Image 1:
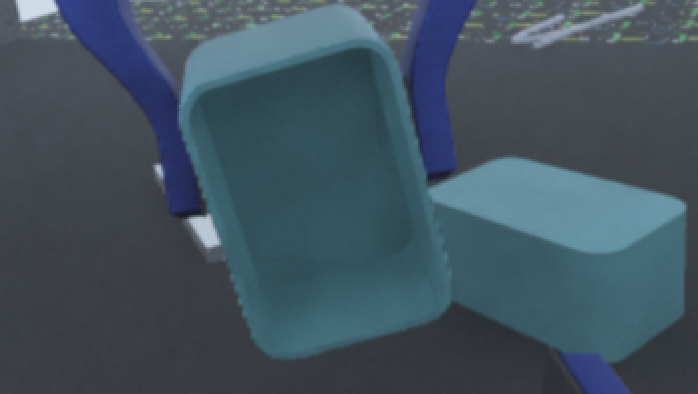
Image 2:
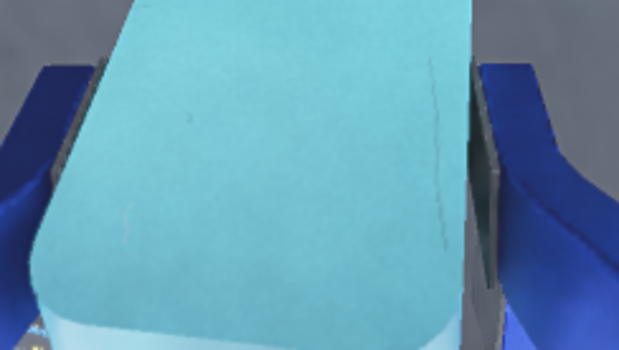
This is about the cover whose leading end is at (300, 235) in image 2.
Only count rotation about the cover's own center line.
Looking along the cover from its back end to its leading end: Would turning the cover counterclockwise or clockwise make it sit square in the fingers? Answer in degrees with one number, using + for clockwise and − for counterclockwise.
-7
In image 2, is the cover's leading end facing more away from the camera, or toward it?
Away
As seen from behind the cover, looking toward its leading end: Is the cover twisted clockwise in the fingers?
Yes
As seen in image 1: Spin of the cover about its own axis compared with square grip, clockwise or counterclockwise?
Counterclockwise
